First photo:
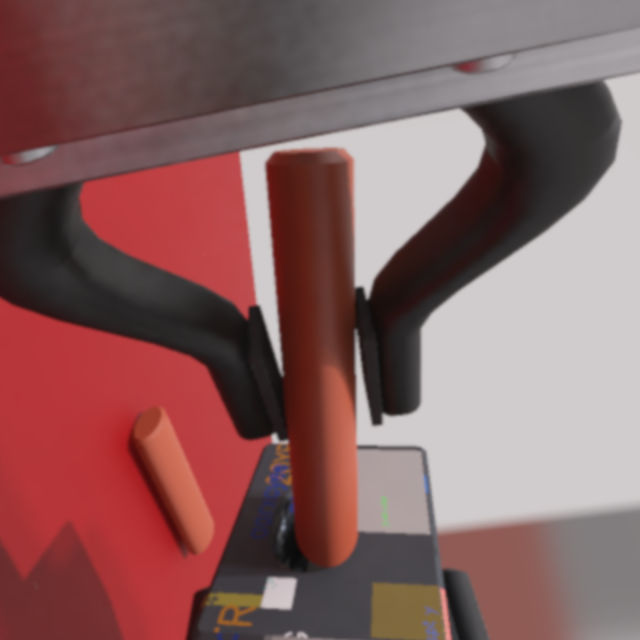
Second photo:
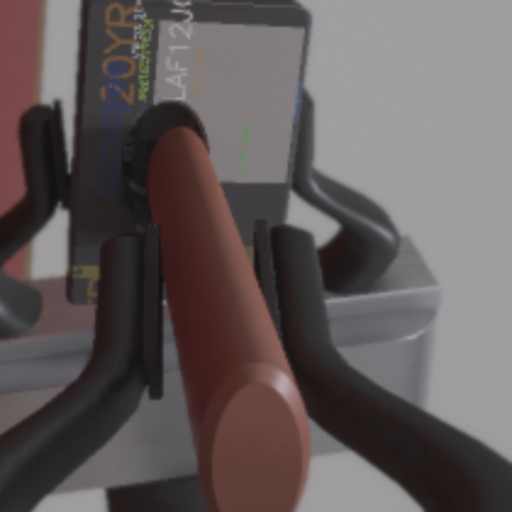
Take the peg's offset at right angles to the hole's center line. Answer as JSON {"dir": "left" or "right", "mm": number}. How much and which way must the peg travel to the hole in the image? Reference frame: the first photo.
{"dir": "left", "mm": 2.7}
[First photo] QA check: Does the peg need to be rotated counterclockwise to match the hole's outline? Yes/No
No
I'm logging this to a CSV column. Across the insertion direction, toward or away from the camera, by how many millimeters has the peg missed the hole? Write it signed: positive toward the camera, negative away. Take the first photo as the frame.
2.5
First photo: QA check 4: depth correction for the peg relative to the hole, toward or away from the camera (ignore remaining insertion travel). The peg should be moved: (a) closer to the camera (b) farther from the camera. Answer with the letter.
b
